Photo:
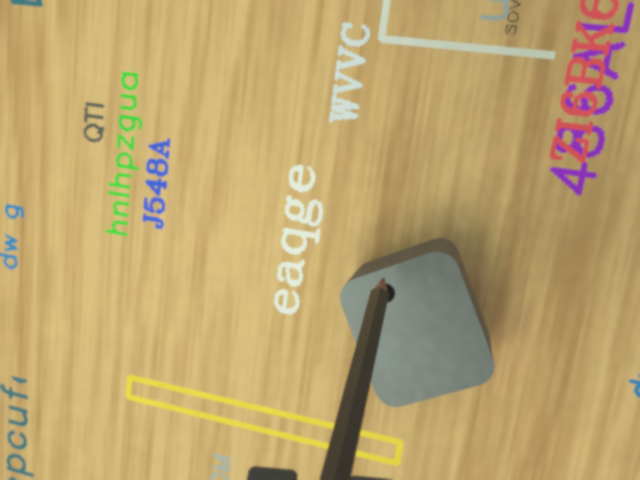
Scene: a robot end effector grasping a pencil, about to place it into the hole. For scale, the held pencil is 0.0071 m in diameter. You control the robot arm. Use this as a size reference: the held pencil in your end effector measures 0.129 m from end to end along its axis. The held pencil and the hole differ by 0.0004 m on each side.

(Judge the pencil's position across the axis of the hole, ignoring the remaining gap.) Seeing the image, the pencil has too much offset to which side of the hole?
The right

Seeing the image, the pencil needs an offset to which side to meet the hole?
The left

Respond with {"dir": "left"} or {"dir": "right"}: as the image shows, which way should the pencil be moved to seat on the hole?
{"dir": "left"}

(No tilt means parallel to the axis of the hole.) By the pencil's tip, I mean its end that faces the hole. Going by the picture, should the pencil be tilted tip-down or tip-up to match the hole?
tip-down

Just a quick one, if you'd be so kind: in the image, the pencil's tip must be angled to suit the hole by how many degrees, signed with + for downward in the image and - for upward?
+14°

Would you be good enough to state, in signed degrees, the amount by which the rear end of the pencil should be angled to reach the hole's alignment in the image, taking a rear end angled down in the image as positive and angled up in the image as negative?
-14°

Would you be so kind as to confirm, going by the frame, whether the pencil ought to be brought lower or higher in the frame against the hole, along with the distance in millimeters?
Lower, 9.1 mm

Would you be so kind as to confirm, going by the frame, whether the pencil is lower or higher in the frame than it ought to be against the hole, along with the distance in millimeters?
Higher, 9.1 mm
